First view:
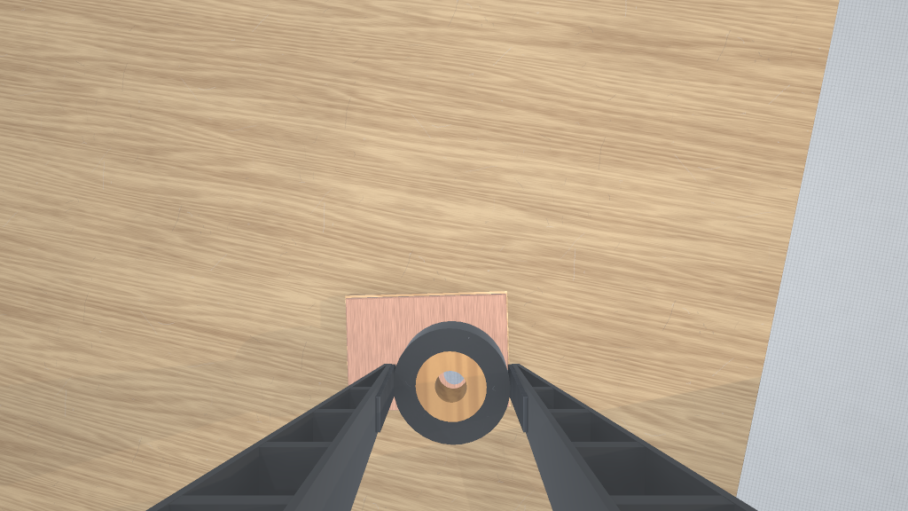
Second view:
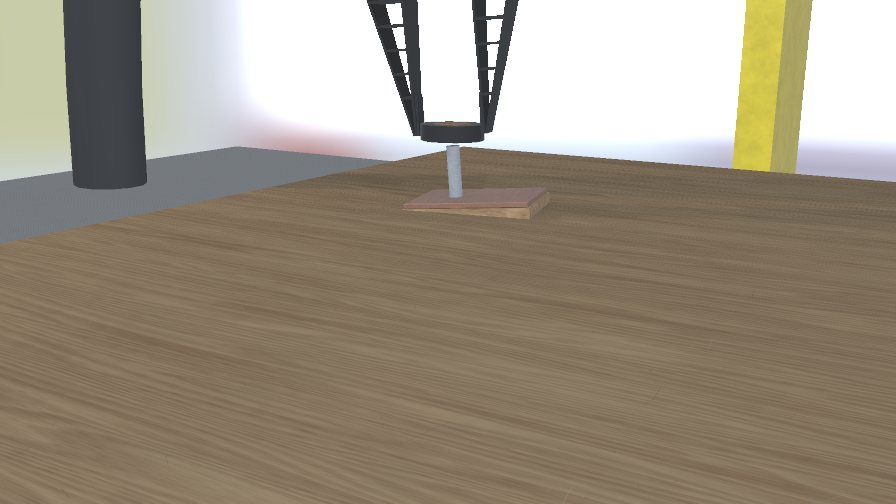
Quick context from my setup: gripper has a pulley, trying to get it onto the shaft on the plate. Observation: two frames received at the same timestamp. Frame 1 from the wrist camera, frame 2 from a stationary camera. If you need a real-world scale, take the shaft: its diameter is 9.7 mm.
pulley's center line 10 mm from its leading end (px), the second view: [452, 126]

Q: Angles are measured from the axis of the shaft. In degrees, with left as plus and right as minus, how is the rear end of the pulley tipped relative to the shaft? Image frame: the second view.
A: -4°

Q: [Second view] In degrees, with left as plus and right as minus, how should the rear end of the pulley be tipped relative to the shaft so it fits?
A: +4°
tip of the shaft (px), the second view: [452, 145]
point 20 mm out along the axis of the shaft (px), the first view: [454, 394]
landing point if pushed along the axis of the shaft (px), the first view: [452, 370]
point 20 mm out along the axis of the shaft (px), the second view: [450, 118]
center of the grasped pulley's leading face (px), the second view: [452, 140]
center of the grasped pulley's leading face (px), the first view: [452, 374]

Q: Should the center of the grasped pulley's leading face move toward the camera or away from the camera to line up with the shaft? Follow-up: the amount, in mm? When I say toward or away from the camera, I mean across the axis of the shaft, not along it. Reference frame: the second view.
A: 1.7 mm away

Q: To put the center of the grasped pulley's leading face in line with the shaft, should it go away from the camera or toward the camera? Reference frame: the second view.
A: away
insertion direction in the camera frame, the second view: [0.07, 0.98, 0.21]
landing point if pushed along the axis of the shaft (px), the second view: [452, 145]
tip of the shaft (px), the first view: [454, 373]
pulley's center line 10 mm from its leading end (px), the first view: [451, 384]
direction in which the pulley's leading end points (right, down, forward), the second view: [-0.01, 0.98, 0.21]
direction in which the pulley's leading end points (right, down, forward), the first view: [0.07, -0.02, 1.00]

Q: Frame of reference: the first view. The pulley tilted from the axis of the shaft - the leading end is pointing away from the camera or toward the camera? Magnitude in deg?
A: 1° toward

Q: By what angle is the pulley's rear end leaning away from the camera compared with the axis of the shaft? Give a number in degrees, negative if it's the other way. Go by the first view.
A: 1
